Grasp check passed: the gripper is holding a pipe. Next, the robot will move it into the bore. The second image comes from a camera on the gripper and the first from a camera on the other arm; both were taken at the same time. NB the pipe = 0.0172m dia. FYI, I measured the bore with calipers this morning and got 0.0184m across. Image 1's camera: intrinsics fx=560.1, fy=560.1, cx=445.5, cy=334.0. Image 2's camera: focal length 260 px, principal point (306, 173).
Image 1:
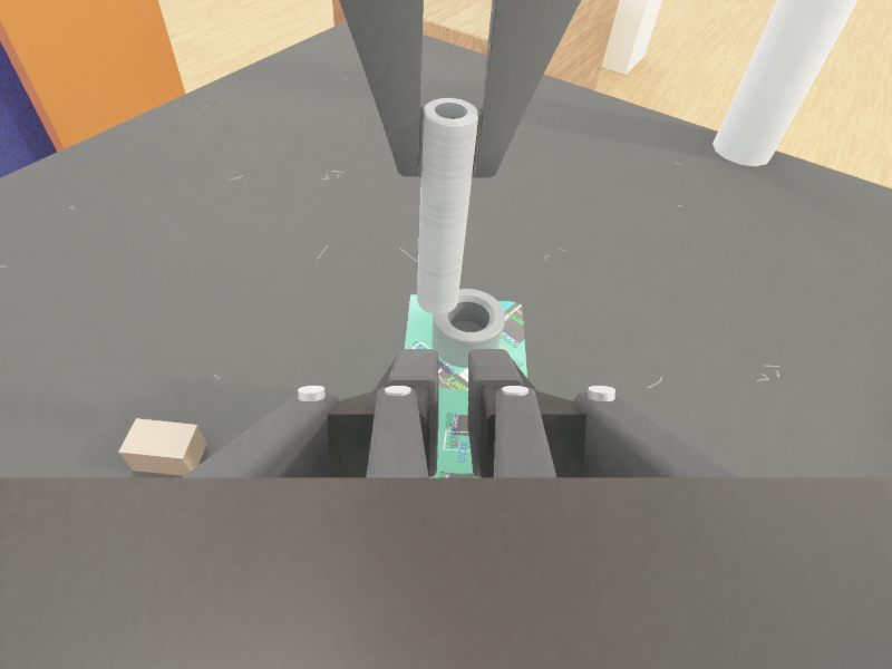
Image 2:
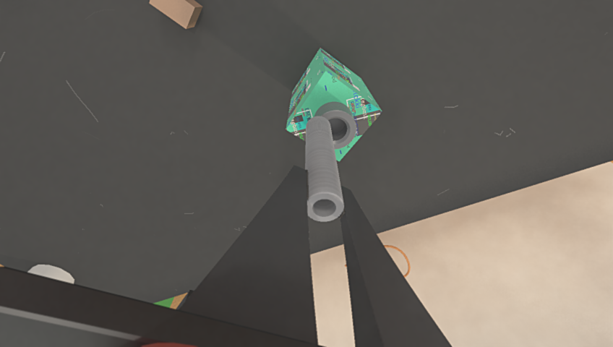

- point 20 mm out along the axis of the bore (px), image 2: (337, 143)
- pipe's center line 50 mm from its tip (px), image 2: (321, 166)
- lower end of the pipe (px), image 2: (318, 127)
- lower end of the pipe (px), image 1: (437, 299)
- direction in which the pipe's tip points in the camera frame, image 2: [0.01, -0.56, 0.83]
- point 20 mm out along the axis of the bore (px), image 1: (473, 280)
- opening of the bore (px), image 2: (335, 130)

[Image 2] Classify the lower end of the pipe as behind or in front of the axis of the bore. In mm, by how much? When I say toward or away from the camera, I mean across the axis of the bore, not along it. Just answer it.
in front, 9 mm
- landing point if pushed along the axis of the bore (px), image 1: (436, 314)
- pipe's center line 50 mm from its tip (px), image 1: (444, 200)
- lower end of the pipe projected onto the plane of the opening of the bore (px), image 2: (317, 122)

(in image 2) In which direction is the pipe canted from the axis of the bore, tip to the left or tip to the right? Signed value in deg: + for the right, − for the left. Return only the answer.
0
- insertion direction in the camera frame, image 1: [-0.06, 0.65, 0.75]

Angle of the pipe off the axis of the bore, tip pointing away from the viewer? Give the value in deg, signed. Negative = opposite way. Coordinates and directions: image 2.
0

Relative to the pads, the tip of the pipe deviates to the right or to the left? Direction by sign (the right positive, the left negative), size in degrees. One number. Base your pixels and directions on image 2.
0
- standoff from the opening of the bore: 9 mm
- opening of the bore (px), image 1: (469, 313)
